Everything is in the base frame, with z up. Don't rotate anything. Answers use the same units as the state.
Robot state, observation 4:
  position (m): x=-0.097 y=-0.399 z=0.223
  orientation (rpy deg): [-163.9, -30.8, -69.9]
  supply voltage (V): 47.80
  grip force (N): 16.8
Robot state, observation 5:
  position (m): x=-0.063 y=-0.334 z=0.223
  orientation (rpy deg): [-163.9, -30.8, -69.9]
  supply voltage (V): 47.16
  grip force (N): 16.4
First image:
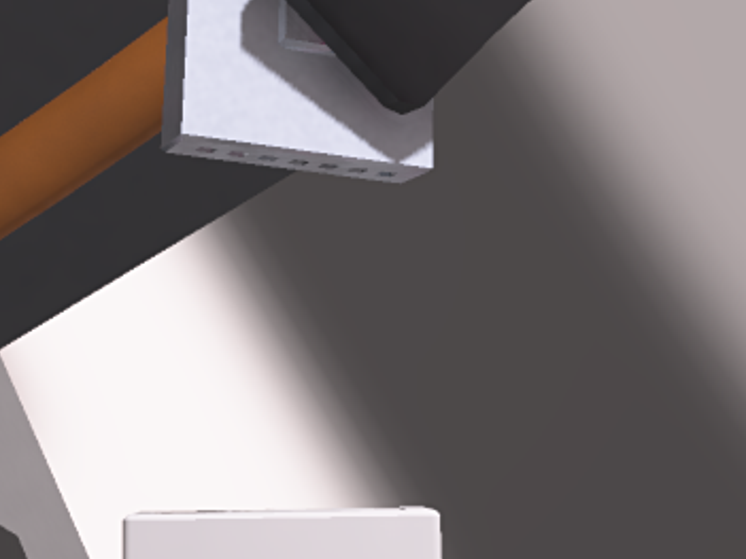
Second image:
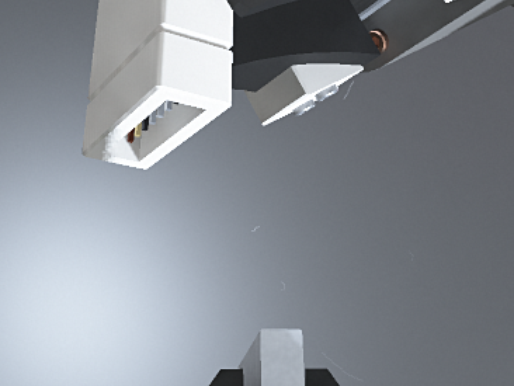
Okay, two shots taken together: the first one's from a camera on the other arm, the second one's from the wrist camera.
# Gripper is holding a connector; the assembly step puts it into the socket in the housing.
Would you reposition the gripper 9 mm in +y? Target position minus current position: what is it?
x=0.000 y=0.009 z=0.000
